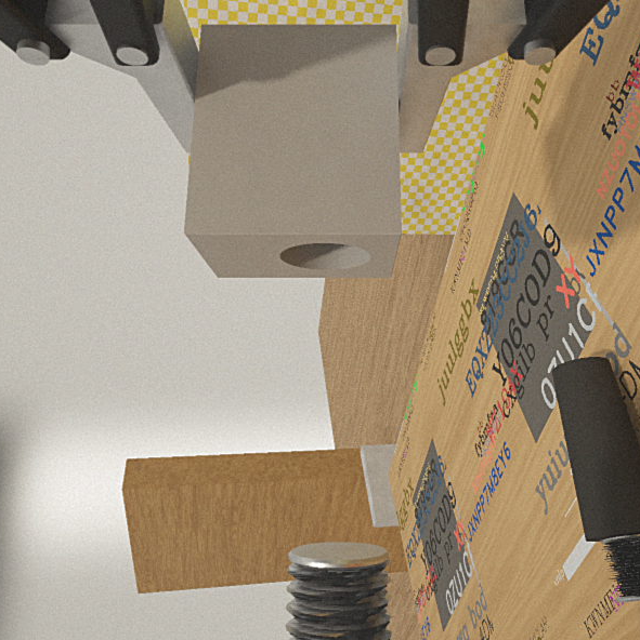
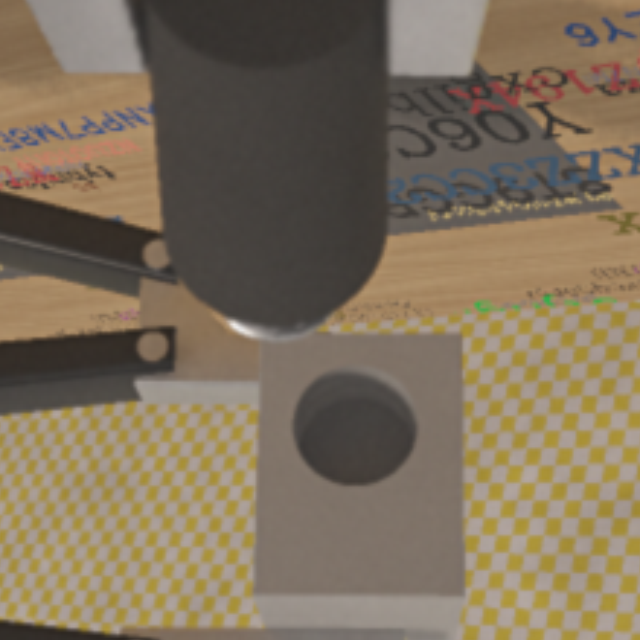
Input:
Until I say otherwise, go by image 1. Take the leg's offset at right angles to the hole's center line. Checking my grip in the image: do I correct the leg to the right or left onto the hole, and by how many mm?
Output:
Left, 2.7 mm
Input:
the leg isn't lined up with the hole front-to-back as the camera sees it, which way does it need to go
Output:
back, away from the camera
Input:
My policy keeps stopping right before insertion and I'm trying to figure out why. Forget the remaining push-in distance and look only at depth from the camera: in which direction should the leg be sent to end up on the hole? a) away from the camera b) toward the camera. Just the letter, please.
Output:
a
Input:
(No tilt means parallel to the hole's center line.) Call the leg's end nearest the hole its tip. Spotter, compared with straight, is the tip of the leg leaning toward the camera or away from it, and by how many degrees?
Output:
Toward the camera, 2°
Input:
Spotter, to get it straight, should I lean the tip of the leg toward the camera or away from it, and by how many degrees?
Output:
Away from the camera, 2°
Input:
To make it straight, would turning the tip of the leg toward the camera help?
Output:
No
